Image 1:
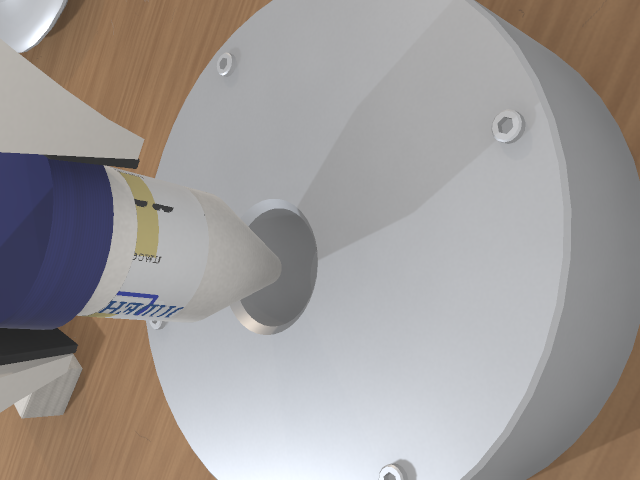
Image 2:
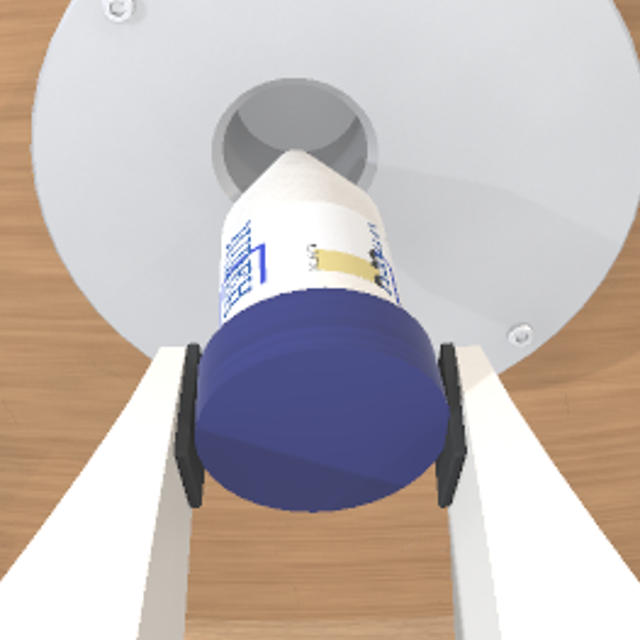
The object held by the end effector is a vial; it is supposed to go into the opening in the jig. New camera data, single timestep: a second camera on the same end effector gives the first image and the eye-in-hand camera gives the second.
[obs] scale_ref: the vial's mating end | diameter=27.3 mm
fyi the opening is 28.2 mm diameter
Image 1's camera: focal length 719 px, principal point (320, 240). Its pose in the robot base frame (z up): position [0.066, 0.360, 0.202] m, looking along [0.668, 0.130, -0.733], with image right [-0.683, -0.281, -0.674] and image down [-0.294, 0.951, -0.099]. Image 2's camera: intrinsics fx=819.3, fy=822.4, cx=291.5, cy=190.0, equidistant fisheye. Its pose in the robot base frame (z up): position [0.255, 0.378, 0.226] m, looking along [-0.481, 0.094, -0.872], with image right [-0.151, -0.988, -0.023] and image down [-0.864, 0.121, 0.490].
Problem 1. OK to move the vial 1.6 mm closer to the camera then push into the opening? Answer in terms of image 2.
Not yet. Tilt the vial's back end 4 degrees left and 3 degrees closer to the camera, pivoting on its leading end. Then make that move, and guide it straight in.
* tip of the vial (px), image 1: (270, 269)
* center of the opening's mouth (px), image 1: (267, 266)
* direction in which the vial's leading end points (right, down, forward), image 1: [0.60, 0.14, 0.78]
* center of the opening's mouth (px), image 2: (294, 156)
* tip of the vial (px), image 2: (295, 165)
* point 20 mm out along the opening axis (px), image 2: (292, 209)
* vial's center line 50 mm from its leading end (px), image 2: (314, 347)
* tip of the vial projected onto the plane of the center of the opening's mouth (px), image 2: (295, 163)
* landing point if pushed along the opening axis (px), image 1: (271, 269)
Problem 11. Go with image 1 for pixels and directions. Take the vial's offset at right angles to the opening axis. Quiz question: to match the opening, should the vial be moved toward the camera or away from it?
Away from it
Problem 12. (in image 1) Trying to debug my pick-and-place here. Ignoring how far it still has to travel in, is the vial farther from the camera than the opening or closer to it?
Closer
